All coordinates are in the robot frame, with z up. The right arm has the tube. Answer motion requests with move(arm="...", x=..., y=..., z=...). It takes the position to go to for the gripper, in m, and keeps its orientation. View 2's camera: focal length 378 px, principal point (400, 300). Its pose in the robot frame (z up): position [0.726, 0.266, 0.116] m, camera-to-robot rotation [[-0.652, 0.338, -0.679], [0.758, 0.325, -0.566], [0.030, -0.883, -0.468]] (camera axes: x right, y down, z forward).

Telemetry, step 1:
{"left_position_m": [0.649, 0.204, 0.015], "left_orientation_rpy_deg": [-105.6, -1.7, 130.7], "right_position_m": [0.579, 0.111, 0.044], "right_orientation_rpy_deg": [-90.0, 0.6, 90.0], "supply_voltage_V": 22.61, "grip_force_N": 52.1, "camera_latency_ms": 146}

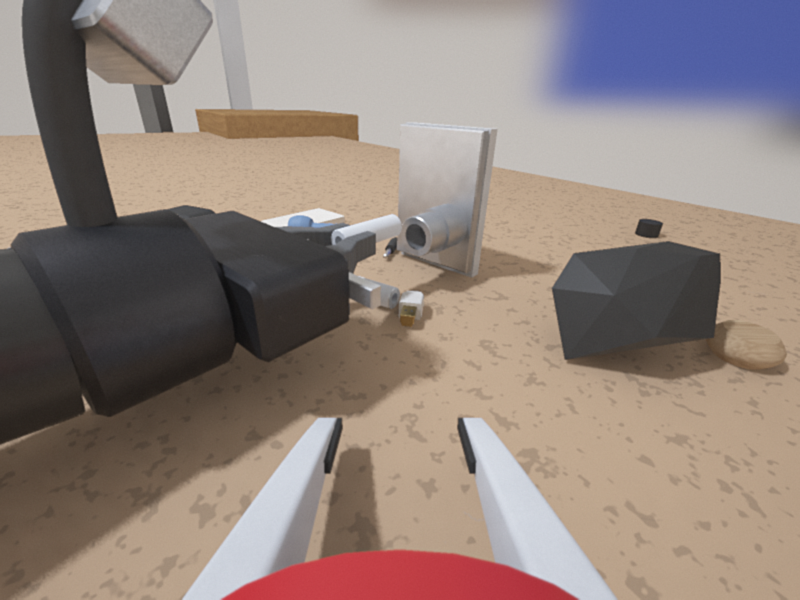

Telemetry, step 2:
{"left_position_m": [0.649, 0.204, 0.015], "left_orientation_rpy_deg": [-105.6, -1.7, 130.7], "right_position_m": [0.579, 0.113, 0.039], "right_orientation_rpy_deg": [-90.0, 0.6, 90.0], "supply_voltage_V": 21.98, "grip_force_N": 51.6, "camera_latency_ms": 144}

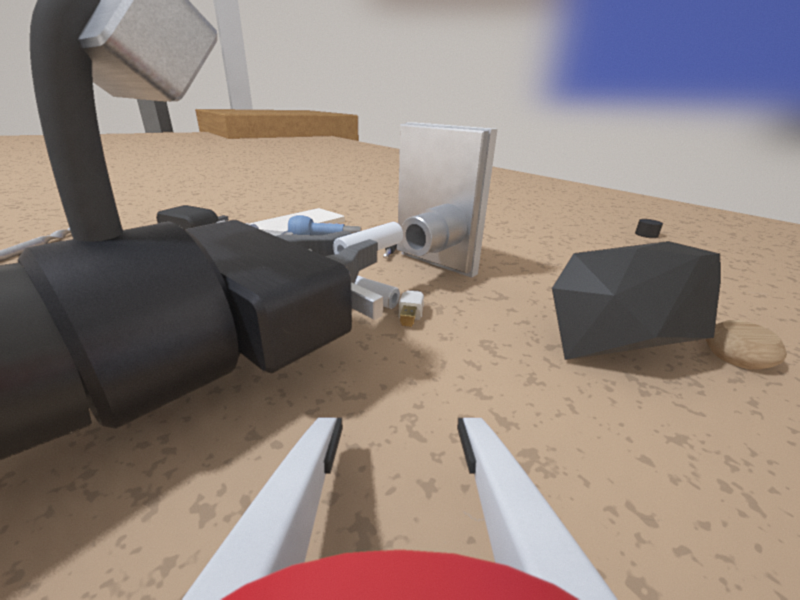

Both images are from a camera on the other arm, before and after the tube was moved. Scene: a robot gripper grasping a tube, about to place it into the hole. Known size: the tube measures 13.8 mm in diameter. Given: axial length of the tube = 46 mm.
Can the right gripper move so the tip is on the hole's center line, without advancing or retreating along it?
move(arm="right", x=0.579, y=0.122, z=0.036)

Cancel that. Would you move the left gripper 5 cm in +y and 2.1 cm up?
move(arm="left", x=0.649, y=0.254, z=0.036)

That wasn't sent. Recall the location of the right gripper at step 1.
[0.579, 0.111, 0.044]
